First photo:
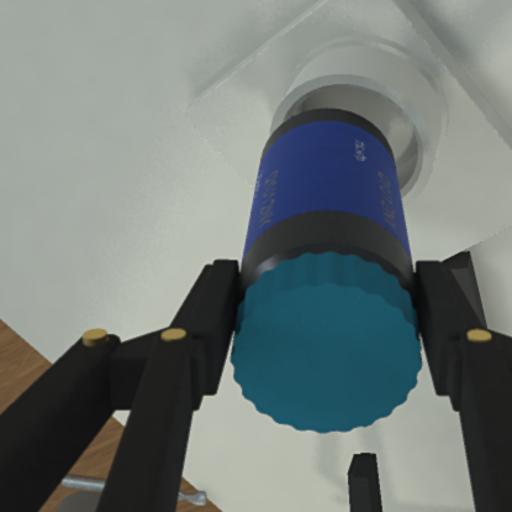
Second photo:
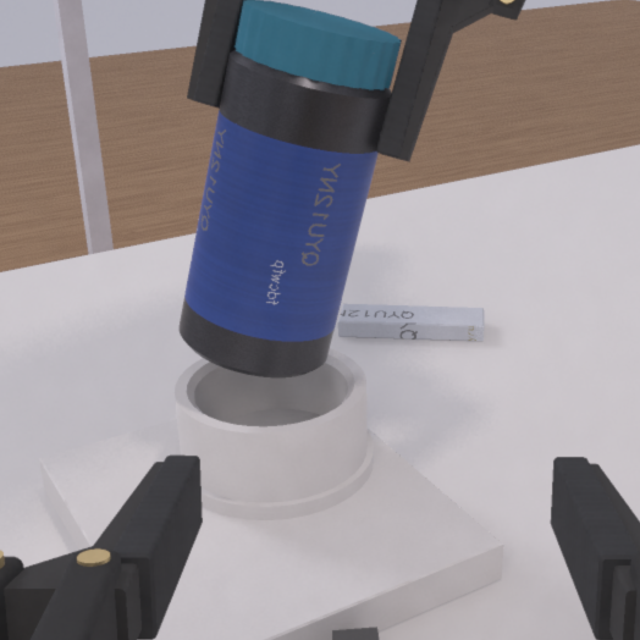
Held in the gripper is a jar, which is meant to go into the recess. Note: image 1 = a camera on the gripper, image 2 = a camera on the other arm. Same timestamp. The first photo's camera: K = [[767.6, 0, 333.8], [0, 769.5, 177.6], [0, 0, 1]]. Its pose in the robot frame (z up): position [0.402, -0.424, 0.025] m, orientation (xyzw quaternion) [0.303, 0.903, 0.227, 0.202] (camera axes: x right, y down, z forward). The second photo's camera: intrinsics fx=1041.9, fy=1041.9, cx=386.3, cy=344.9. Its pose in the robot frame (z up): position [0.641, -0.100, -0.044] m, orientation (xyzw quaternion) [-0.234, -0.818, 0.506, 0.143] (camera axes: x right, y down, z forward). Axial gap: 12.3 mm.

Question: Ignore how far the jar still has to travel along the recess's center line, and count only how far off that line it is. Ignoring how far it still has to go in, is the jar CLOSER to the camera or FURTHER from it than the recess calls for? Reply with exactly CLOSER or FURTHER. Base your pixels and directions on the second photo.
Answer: FURTHER
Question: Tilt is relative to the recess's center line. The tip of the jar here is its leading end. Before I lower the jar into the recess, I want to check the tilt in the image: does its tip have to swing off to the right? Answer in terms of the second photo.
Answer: Yes
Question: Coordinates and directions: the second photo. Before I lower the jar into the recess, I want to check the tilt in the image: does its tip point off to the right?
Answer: No
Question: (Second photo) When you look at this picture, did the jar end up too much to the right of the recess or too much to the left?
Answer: left
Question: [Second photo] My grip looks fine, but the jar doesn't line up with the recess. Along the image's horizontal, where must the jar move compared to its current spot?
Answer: To the right of it.
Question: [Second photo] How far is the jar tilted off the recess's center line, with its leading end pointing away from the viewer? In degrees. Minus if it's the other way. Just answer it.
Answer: -2
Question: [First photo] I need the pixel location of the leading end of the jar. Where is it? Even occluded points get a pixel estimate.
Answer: (327, 168)
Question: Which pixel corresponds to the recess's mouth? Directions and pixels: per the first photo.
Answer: (349, 151)
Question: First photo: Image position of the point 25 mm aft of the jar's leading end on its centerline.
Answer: (327, 205)
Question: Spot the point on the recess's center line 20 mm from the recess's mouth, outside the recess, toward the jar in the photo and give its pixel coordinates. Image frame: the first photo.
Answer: (336, 182)
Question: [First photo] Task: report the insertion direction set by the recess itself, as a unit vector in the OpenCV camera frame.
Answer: [0.23, -0.53, 0.82]
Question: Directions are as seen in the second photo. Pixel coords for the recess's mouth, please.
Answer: (271, 383)
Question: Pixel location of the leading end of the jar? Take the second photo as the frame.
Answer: (252, 345)
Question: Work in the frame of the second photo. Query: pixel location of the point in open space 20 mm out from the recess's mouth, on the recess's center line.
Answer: (267, 323)
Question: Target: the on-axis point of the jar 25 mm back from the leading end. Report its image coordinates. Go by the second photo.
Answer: (269, 267)
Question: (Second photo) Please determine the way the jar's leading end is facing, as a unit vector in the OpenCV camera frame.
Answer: [-0.24, 0.89, 0.38]
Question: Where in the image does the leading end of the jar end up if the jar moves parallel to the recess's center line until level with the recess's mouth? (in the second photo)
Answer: (255, 382)
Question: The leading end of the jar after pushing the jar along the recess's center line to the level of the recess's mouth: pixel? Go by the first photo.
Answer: (336, 149)
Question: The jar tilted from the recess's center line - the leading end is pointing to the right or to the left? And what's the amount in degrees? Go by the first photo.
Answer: 11 degrees left
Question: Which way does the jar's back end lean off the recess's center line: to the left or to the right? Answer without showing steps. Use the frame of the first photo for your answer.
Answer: Right
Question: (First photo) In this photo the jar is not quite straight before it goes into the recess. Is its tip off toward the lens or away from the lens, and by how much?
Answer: Away from the lens, 10°
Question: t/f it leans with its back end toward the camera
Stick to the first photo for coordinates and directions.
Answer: true
